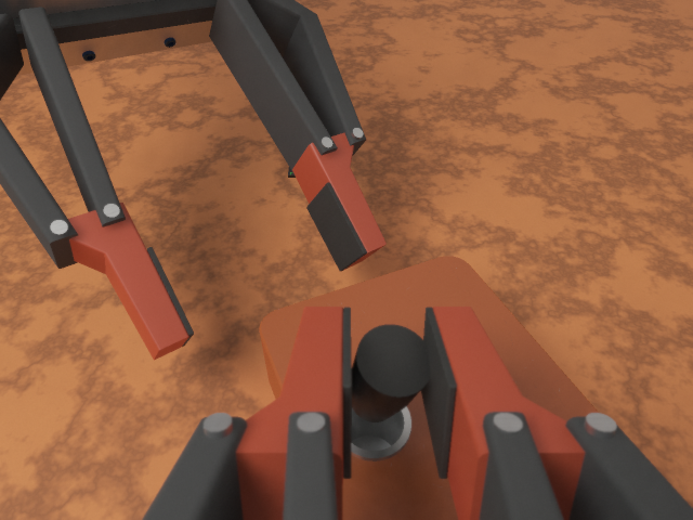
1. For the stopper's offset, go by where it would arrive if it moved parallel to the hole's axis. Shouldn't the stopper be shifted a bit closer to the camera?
Yes
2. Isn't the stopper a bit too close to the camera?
No
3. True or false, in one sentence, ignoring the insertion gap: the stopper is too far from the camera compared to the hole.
True, it is too far from the camera.
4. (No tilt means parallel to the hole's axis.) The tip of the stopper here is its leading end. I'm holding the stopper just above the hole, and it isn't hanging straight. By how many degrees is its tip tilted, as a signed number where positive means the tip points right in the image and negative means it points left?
-9.4°
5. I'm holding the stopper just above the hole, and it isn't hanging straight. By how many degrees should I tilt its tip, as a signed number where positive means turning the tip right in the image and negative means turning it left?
9.4°
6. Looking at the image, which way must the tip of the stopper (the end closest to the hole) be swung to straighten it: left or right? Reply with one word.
right
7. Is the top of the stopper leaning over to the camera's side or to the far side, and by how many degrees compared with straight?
To the camera's side, 10.3 degrees.
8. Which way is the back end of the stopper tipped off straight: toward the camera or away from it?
The back end is tipped toward the camera.
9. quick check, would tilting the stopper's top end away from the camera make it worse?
no
